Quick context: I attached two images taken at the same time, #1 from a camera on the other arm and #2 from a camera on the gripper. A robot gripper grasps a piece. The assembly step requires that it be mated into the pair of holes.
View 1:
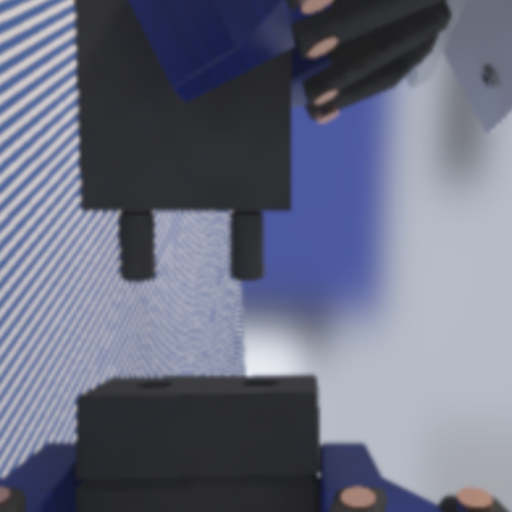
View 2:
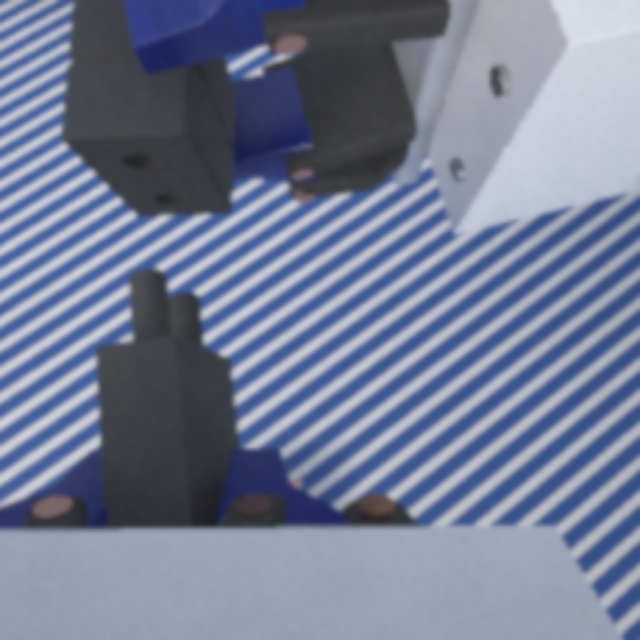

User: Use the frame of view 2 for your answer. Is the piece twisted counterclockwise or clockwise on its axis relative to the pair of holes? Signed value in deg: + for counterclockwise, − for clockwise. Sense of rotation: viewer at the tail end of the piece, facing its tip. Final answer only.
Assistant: 4
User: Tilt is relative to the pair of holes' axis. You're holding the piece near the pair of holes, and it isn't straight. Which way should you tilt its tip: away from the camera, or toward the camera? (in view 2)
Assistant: toward
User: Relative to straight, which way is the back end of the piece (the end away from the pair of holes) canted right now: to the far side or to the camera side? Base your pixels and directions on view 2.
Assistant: Camera side
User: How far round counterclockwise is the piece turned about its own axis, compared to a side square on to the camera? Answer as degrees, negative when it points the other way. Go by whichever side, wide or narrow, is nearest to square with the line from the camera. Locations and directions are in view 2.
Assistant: 18
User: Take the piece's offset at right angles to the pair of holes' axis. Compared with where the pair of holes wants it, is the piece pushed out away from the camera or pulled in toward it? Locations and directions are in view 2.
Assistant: Pushed out
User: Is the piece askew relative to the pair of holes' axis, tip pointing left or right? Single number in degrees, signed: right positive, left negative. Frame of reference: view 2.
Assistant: -7
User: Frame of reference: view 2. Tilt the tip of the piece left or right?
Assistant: Right
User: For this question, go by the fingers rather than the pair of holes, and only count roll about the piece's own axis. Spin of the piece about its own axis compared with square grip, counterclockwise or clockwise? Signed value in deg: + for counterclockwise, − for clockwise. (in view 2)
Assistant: 7
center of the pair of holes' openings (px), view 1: (207, 383)
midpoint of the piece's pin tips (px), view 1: (193, 279)
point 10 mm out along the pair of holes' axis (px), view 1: (206, 323)
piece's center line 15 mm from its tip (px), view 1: (191, 188)
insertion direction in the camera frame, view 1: [0.01, 1.00, -0.03]
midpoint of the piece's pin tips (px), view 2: (166, 284)
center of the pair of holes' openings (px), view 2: (158, 182)
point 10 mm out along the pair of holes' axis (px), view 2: (155, 238)
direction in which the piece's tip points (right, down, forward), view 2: [-0.14, -0.95, 0.28]
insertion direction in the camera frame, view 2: [-0.01, -0.97, 0.26]
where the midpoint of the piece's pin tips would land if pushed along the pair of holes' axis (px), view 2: (171, 186)
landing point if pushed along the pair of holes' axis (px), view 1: (193, 385)
